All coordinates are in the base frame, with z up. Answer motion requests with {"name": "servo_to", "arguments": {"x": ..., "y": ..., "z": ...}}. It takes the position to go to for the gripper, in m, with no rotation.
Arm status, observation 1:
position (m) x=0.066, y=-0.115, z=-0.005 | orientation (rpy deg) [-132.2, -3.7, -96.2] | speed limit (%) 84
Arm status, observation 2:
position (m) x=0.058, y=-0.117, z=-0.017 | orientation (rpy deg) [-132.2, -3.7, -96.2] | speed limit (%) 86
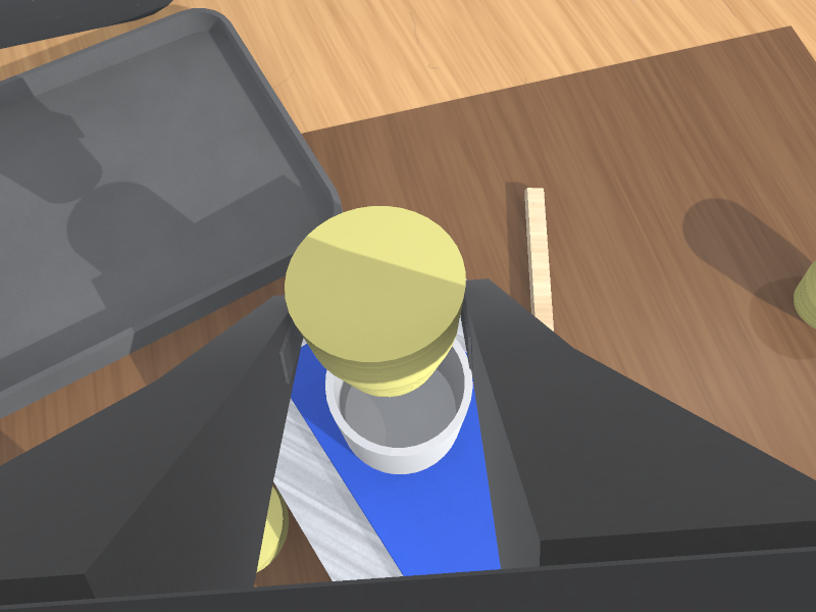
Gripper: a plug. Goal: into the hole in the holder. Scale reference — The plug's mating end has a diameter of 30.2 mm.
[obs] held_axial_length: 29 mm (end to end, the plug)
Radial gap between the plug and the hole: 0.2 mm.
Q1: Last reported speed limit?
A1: 86%
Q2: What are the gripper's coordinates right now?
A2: x=0.058, y=-0.117, z=-0.017
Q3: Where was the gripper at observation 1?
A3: x=0.066, y=-0.115, z=-0.005
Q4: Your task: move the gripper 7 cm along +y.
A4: {"name": "servo_to", "arguments": {"x": 0.058, "y": -0.047, "z": -0.017}}
